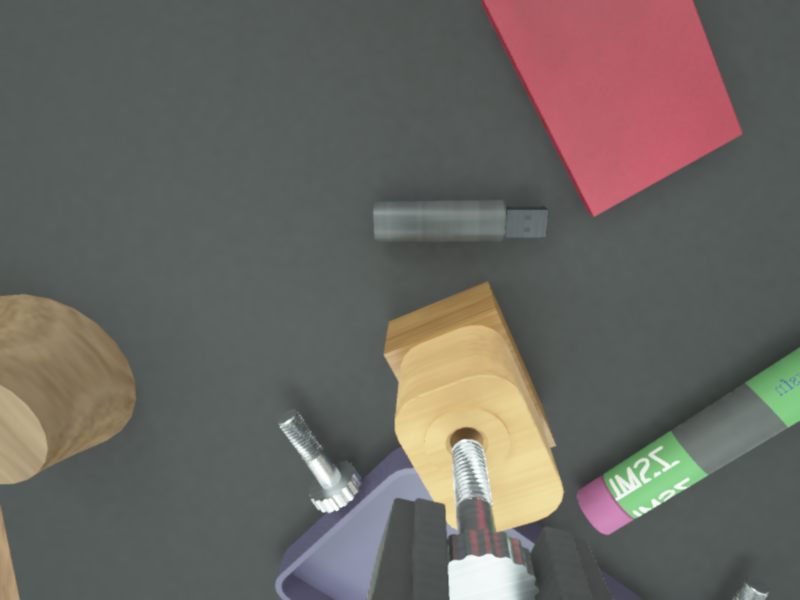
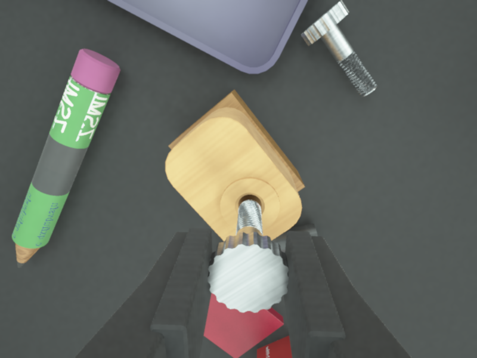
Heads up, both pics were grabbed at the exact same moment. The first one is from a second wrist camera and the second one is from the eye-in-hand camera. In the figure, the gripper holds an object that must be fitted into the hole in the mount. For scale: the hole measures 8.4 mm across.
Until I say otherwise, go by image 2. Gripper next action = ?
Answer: It's lined up and straight, so guide it straight in.
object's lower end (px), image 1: [467, 451]
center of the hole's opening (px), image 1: [466, 444]
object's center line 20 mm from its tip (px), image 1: [475, 517]
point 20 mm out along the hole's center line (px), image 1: [473, 506]
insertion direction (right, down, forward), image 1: [0.05, -0.40, 0.92]
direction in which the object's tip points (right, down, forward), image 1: [0.05, -0.40, 0.91]
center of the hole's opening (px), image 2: [249, 206]
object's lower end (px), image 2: [249, 209]
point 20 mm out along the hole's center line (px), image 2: [249, 236]
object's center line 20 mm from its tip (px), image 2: [249, 240]
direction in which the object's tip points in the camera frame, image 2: [0.04, -0.34, 0.94]
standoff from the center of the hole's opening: 2.6 mm
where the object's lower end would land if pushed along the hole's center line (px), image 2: [249, 206]
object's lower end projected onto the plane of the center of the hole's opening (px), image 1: [466, 444]
